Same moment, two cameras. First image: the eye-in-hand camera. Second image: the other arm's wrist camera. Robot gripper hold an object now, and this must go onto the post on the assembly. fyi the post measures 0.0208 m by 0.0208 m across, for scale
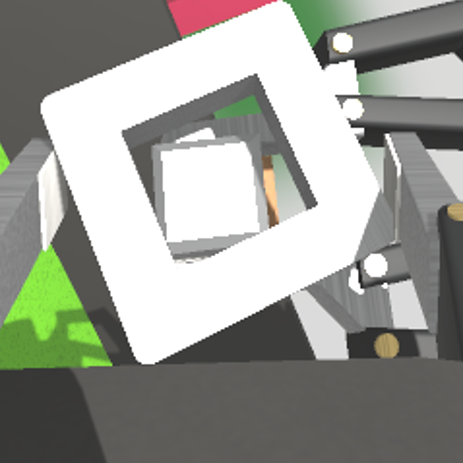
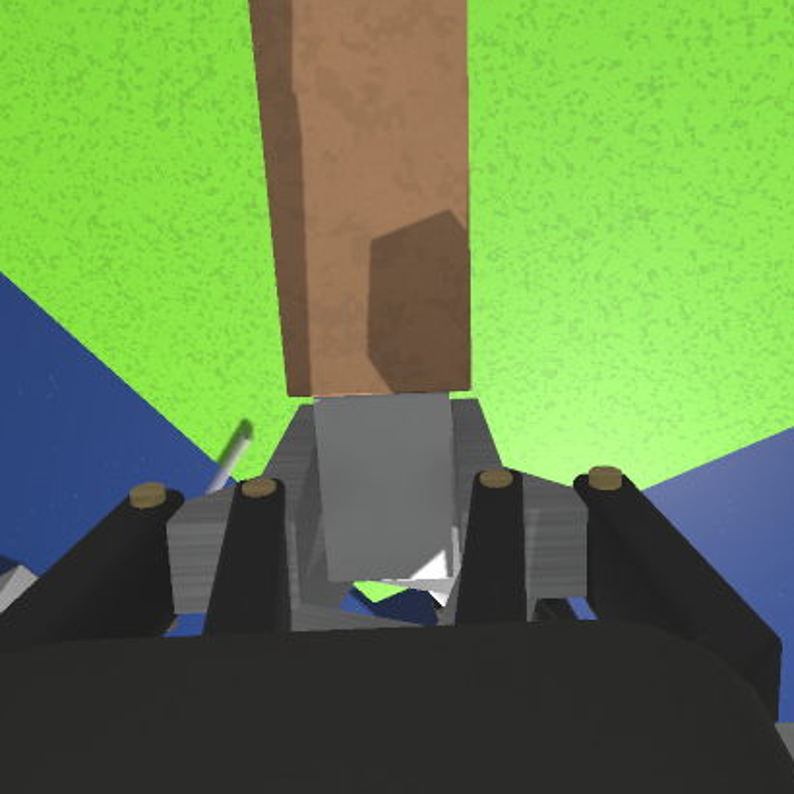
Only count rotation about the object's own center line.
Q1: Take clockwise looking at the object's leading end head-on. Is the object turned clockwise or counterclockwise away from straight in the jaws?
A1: Clockwise
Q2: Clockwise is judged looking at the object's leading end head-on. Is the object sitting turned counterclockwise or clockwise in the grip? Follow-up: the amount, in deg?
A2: Clockwise, 24 deg
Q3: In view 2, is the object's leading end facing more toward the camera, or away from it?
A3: Toward
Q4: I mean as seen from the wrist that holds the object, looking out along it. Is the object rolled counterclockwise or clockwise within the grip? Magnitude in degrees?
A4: Counterclockwise, 24 deg
